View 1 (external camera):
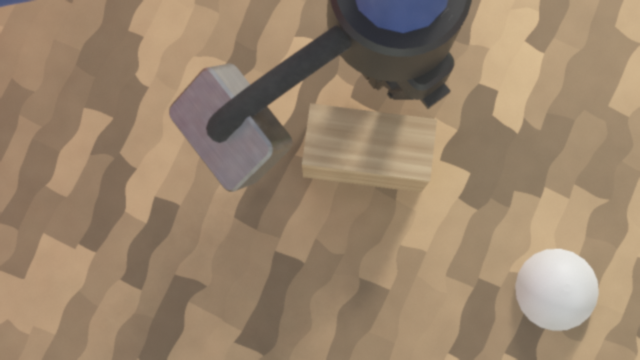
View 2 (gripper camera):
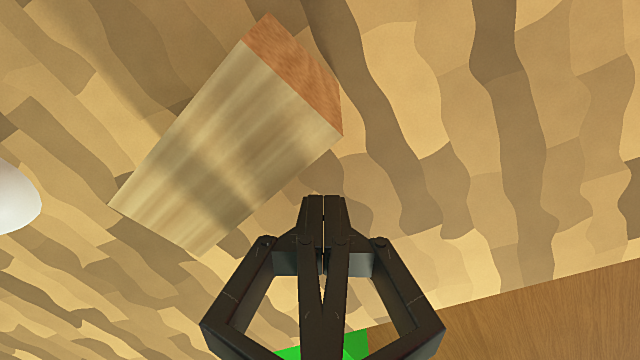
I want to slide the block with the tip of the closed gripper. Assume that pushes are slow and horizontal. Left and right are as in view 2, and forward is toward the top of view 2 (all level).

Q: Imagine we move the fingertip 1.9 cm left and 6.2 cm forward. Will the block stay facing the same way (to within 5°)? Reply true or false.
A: false

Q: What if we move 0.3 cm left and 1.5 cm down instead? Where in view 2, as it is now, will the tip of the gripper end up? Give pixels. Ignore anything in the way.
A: (318, 188)

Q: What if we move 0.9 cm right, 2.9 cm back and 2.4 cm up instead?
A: (342, 291)

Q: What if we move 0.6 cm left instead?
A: (310, 208)
